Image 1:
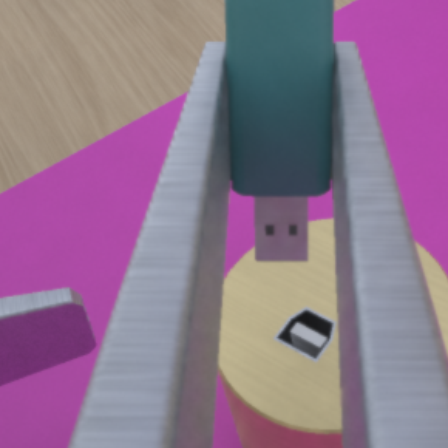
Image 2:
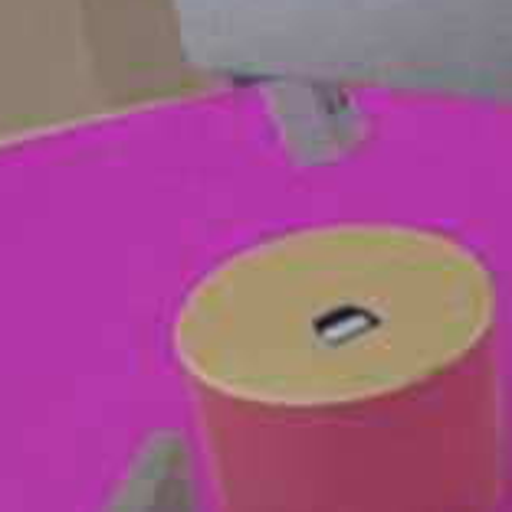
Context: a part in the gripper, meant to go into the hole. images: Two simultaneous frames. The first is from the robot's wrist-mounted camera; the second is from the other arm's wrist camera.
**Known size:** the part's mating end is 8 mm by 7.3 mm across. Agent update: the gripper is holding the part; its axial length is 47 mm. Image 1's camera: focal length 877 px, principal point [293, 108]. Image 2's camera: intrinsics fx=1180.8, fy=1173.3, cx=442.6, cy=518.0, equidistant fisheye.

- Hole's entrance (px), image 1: [308, 332]
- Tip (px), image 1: [282, 249]
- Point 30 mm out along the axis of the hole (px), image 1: [288, 223]
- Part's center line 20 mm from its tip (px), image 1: [281, 132]
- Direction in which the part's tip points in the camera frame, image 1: [0.00, 0.92, 0.40]
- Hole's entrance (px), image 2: [344, 323]
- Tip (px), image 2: [329, 154]
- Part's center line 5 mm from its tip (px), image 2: [314, 117]
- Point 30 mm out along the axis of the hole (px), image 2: [314, 123]
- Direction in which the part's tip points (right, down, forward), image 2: [0.35, 0.81, 0.48]
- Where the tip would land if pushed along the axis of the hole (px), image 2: [355, 330]
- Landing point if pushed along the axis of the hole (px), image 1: [300, 343]

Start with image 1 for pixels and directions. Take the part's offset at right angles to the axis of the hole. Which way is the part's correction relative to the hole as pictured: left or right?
Right

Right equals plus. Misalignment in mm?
-1.6 mm

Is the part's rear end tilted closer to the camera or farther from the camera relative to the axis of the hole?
Farther

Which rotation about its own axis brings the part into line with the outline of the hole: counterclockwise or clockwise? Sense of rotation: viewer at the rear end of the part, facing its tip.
Clockwise

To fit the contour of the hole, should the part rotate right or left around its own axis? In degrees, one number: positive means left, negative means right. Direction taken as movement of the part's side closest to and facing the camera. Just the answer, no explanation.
+35

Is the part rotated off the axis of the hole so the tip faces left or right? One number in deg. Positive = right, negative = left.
-9

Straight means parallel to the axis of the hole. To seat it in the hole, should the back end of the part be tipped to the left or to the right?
left

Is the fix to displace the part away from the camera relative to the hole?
Yes

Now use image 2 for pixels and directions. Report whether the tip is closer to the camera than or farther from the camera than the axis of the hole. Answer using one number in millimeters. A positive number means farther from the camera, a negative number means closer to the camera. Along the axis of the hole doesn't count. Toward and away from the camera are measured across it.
-2.1

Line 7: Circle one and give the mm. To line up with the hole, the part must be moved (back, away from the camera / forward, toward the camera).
Back, away from the camera, 2.1 mm
